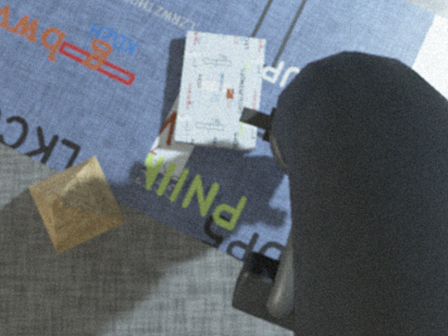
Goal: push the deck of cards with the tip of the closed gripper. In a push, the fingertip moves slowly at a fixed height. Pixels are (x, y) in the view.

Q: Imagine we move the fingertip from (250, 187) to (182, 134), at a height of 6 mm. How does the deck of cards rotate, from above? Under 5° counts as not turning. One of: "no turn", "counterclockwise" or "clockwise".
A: clockwise
